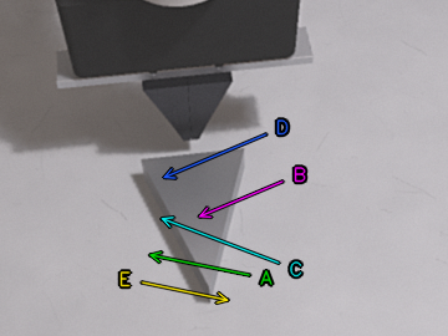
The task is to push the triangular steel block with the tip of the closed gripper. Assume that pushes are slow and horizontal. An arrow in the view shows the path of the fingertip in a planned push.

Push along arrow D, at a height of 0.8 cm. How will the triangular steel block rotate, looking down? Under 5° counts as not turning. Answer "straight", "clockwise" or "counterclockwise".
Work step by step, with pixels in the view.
The push goes from [266, 134] to [164, 177].
In the view, it goes mostly left.
The center of mass is at [198, 204].
The push's line passes above the center of mass.
Pushing left, above the center of mass, turns it counterclockwise.
Answer: counterclockwise
